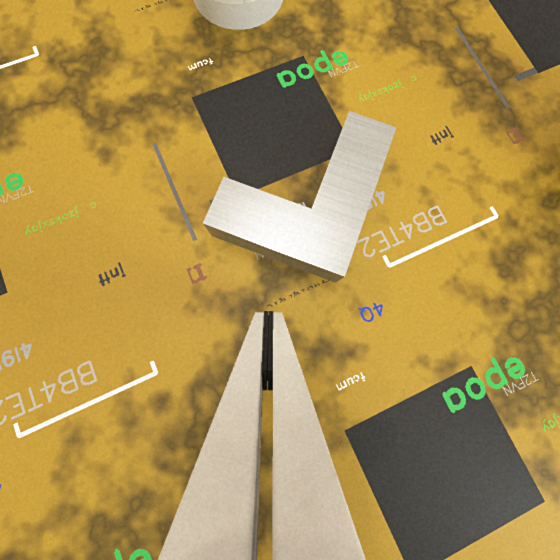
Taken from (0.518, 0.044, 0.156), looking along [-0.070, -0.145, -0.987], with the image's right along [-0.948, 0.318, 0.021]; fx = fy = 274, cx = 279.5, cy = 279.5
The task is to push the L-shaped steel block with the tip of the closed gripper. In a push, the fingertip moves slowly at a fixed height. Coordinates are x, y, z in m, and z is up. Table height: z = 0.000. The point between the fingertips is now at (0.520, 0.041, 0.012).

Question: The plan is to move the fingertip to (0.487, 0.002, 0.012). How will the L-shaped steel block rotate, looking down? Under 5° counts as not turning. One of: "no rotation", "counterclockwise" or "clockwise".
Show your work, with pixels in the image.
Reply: The push goes from (268, 321) to (303, 233).
In the image, it goes mostly up.
The center of mass is at (313, 207).
The push's line passes through the center of mass.
Pushing up, through the center of mass, slides it with almost no turn.
Answer: no rotation

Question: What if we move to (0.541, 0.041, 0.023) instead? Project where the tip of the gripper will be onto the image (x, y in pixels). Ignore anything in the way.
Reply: (226, 335)
